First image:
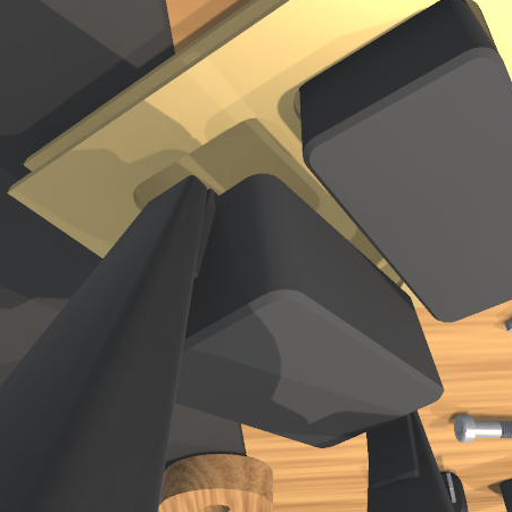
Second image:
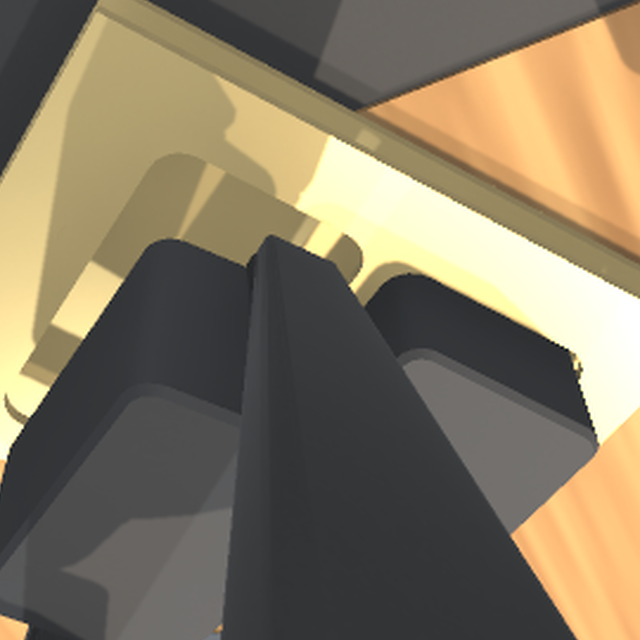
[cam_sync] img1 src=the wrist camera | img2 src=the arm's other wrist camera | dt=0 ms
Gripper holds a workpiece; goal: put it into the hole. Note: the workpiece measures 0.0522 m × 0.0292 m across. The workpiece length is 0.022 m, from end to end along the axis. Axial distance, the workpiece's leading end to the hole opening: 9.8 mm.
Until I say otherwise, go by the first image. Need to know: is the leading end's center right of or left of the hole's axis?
Right
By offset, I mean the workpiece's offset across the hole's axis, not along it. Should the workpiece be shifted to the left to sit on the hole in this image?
Yes
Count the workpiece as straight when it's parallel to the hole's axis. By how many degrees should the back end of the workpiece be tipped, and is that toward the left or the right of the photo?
8°, toward the left.
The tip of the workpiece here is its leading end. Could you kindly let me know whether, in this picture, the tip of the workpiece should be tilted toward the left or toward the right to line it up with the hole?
The tip should be tilted toward the right.
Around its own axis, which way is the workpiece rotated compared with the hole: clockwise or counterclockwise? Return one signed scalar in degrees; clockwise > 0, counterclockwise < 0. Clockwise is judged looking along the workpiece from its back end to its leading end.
-2
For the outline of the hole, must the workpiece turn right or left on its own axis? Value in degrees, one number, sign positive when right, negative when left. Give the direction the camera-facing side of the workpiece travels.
2
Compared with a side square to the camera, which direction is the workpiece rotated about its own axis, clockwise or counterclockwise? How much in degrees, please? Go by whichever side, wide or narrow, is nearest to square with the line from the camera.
30° counterclockwise
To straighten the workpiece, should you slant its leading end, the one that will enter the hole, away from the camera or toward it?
away
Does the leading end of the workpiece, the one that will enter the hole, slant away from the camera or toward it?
toward
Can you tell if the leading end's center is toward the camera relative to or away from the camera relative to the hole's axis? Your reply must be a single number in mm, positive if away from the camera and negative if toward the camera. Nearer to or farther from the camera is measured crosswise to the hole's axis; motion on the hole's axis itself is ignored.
-0.6
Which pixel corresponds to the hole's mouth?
(282, 245)
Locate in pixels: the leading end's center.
(289, 280)
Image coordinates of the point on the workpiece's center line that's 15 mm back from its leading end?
(302, 351)
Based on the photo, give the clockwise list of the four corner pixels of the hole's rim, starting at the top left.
(121, 194), (263, 107), (411, 285), (295, 334)
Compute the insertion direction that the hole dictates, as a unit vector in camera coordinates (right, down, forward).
[-0.07, -0.71, 0.70]
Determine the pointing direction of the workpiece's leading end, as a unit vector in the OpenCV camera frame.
[-0.20, -0.75, 0.63]
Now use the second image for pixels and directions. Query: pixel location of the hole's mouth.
(173, 336)
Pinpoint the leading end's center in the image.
(174, 391)
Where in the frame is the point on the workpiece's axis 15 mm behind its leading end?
(162, 492)
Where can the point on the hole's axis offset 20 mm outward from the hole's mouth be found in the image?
(157, 443)
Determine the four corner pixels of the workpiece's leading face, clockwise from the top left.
(162, 232), (367, 317), (183, 515), (10, 453)
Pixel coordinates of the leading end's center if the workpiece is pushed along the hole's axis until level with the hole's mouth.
(180, 341)
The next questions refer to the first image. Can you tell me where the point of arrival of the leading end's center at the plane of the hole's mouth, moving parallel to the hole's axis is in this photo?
(288, 243)
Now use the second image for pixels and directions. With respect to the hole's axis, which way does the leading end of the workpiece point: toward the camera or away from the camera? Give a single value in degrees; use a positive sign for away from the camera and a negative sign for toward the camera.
-9
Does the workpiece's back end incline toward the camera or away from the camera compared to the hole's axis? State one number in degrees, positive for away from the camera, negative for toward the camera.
9
